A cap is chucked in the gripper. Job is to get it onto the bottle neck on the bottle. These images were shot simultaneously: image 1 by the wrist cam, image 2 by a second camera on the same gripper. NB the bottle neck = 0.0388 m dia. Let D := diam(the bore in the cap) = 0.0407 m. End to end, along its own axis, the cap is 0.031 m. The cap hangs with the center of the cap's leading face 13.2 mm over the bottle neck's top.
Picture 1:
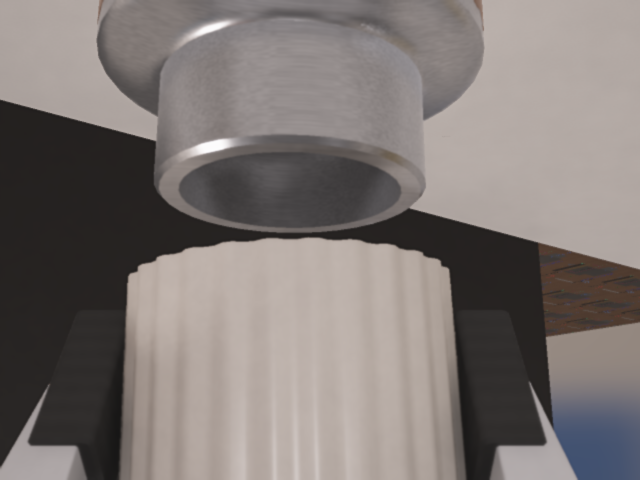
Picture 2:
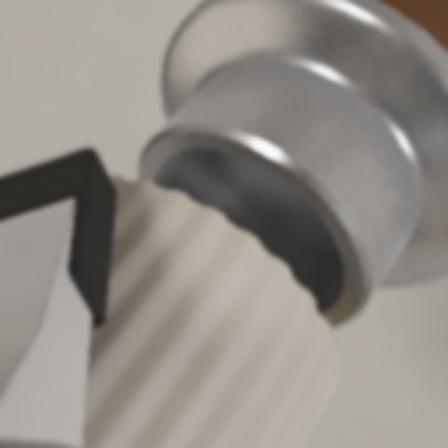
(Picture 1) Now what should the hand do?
It's lined up and straight, so guide it straight on.
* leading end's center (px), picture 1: [290, 285]
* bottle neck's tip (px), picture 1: [290, 195]
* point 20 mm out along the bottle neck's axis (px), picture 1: [289, 332]
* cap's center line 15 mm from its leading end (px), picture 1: [292, 394]
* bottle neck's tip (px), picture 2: [243, 238]
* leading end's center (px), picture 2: [188, 301]
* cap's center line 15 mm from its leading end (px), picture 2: [125, 386]
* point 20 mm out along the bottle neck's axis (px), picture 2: [163, 338]
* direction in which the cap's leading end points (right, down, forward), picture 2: [0.55, -0.67, 0.51]
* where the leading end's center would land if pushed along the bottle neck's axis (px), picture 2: [239, 238]
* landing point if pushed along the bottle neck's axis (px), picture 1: [291, 196]
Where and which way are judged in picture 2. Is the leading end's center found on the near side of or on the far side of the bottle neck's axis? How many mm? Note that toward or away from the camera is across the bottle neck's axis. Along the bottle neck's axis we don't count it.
0.5 mm to the far side
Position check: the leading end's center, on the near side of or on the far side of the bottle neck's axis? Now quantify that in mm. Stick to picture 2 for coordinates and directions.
0.5 mm to the far side
